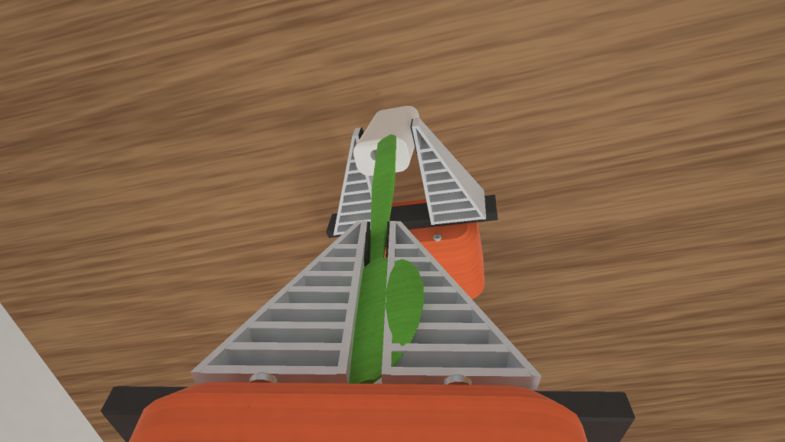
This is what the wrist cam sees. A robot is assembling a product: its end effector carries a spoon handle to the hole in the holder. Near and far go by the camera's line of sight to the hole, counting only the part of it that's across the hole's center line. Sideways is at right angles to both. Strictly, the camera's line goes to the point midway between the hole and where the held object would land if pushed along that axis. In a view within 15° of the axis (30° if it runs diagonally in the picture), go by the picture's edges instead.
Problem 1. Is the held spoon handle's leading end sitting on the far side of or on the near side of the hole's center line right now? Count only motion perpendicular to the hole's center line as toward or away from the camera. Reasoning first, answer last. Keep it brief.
Leading end at [387, 138], hole at [382, 154]
Gap along the axis ≈ 0.4 mm
Pushed straight in, it lands at [387, 137]
Its miss has a component of 16.9 px to the near side
Scale that way ≈ 1.98 px/mm
Offset = 16.9 / 1.98 = 8.5 mm
=> near side
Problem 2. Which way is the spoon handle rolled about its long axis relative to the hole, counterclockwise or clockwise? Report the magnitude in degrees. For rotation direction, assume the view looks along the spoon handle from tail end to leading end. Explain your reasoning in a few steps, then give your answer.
Across its leading end, its midline runs from [381, 141] to [392, 135]
Matched to the hole, that would run from [381, 139] to [393, 137]
So it's rolled about 18° counterclockwise
=> counterclockwise, 18°
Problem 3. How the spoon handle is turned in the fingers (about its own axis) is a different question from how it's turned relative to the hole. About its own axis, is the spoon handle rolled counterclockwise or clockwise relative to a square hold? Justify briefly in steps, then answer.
Across its leading end, its midline runs from [381, 141] to [392, 135]
Square in the fingers, that would run from [381, 138] to [393, 138]
So it's rolled about 29° counterclockwise
=> counterclockwise
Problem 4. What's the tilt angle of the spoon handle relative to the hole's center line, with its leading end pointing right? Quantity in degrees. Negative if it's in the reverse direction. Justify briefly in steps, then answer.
Leading end at [387, 138]
50 mm back along its center line: [383, 185]
If it were straight, that would be at [365, 182]
The difference has a component of 17.0 px right
At about 2.7 px/mm, that's 17.0 / 2.7 = 6.3 mm
Its tail end leans asin(6.3 / 50) = 7° that way, so its leading end points left
=> -7
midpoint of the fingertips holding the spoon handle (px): [379, 231]
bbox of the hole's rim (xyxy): [370, 148, 394, 160]
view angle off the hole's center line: 23°
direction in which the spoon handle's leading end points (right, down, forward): [0.02, -0.51, 0.86]
